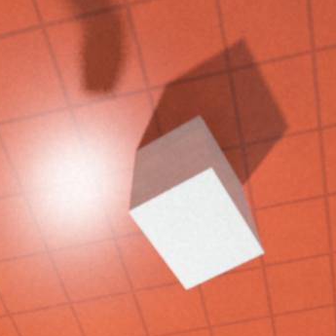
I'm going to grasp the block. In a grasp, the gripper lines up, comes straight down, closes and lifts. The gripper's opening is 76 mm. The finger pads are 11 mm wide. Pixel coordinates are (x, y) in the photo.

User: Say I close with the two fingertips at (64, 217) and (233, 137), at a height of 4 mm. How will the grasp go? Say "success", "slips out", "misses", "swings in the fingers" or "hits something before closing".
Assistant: success
